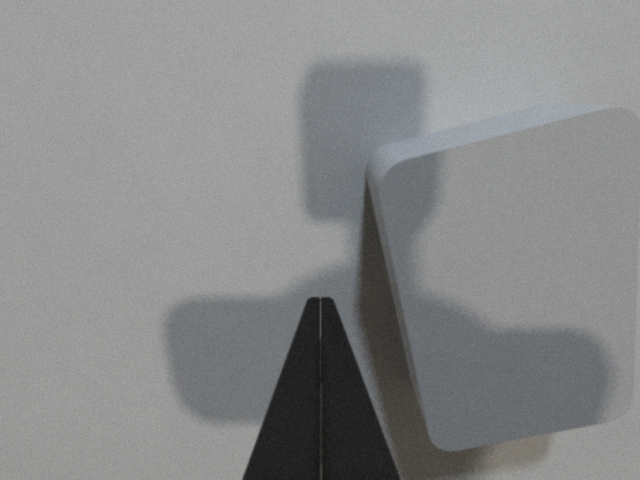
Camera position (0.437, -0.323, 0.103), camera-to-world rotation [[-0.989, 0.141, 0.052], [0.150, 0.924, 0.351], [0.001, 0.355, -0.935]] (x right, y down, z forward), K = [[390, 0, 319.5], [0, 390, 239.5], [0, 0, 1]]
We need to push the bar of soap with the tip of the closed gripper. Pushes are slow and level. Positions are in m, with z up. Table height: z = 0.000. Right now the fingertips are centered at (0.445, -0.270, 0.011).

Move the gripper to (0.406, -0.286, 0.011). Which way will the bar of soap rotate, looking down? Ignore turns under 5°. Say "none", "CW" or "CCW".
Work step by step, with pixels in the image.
The push goes from (320, 304) to (466, 227).
In the image, it goes mostly right.
The center of mass is at (497, 285).
The push's line passes above the center of mass.
Pushing right, above the center of mass, turns it clockwise.
Answer: CW
